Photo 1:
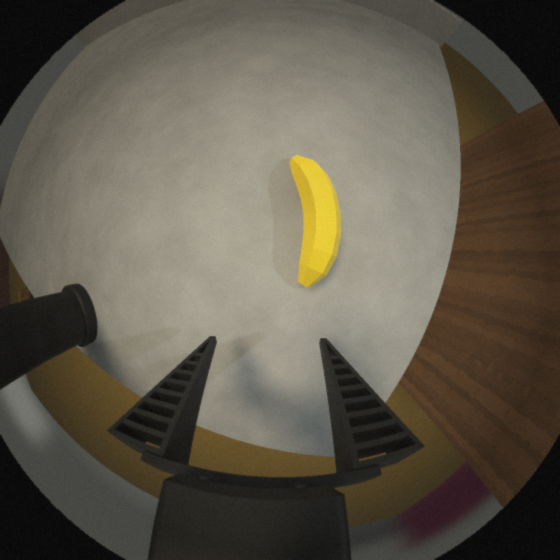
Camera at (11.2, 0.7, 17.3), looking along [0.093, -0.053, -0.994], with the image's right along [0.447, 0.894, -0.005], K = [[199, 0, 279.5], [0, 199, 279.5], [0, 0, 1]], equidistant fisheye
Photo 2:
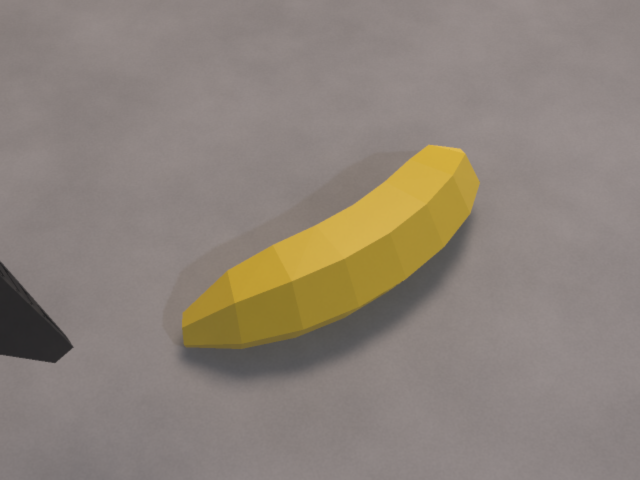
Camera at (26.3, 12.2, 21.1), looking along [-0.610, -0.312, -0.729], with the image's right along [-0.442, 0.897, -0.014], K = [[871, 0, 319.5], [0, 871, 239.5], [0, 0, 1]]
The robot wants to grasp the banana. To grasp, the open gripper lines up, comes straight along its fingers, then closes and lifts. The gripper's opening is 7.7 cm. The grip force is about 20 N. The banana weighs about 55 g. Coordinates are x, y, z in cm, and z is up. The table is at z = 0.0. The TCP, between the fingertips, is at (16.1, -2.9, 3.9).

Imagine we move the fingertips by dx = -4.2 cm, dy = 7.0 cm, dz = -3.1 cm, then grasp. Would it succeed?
Yes

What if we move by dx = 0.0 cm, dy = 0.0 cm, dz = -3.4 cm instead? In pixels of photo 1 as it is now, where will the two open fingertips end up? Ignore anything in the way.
(227, 325) and (312, 326)
